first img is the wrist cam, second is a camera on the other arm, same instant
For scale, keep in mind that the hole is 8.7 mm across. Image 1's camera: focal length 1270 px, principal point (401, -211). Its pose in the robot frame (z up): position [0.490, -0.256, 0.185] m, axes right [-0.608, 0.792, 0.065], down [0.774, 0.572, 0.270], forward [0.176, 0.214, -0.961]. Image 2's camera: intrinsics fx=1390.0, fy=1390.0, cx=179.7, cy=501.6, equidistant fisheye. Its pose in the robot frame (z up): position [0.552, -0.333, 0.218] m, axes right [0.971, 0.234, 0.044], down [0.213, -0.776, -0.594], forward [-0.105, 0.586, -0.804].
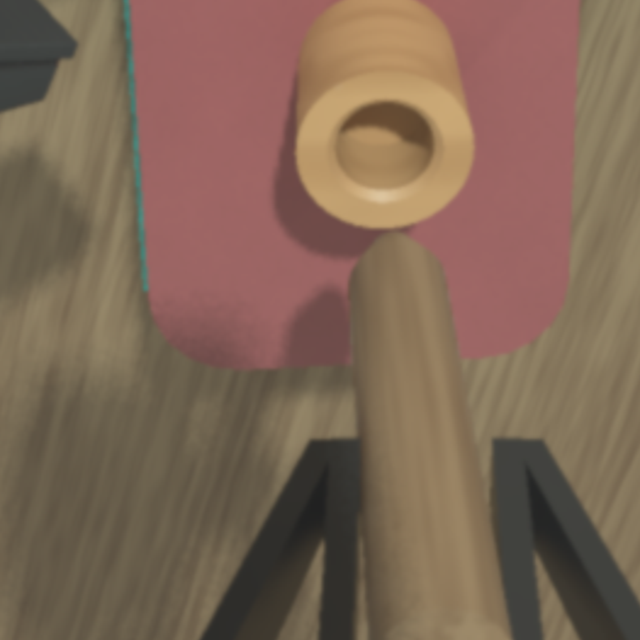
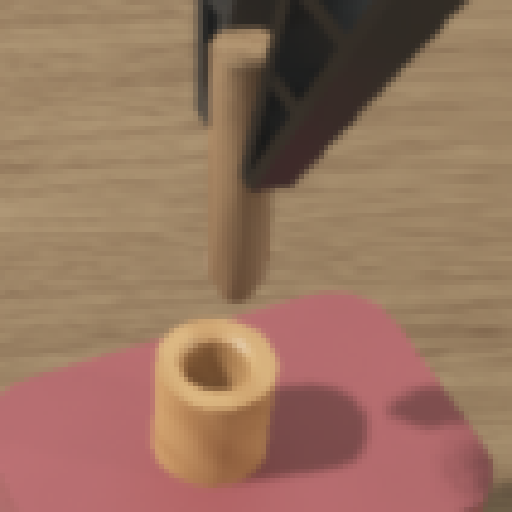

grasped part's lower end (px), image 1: (393, 250)
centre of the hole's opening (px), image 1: (385, 151)
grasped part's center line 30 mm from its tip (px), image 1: (430, 566)
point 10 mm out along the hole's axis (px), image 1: (392, 219)
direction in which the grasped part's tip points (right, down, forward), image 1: [-0.08, -0.23, 0.97]
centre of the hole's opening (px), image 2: (216, 362)
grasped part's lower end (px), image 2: (236, 294)
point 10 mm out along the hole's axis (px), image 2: (222, 307)
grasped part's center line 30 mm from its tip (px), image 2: (244, 96)
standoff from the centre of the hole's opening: 11 mm
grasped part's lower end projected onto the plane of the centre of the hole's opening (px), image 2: (229, 358)
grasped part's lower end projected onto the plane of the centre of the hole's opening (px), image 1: (385, 169)

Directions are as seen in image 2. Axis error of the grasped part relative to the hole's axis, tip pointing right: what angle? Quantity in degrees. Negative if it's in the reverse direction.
2.4

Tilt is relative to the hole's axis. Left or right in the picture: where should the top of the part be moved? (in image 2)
Right

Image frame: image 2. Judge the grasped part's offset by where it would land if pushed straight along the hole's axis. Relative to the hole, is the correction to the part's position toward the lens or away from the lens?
Toward the lens
